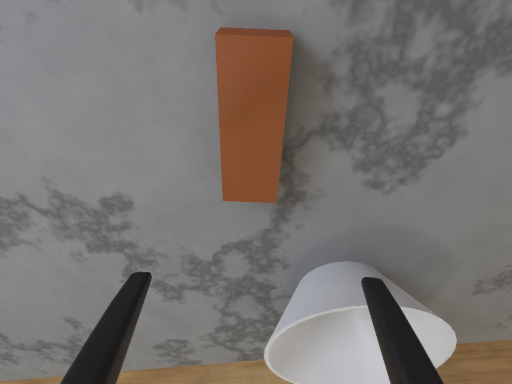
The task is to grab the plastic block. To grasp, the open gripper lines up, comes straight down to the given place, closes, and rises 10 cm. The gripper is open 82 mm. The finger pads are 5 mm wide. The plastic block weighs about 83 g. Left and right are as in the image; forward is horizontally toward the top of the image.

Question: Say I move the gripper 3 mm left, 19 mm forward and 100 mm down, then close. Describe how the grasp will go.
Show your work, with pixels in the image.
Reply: Open fingertips: (189, 122) and (320, 125)
Their height above the table: 11 mm
Way in: clear.
The fingers overlap it by 12 mm from their tips.
Width at the pads: 37 mm
Once gripped, the pads press on it head-on.
Weight: about 83 g
Center of mass: (252, 126), 1 mm horizontally from the middle of where it's gripped
The pads can hold that.
Answer: It's held firmly, and lifts cleanly.

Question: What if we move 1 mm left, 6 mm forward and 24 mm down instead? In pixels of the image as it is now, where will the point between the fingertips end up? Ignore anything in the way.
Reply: (256, 224)

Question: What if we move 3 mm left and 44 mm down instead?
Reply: (251, 205)

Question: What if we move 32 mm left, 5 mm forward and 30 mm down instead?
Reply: (189, 215)

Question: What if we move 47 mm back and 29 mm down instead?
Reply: (257, 285)
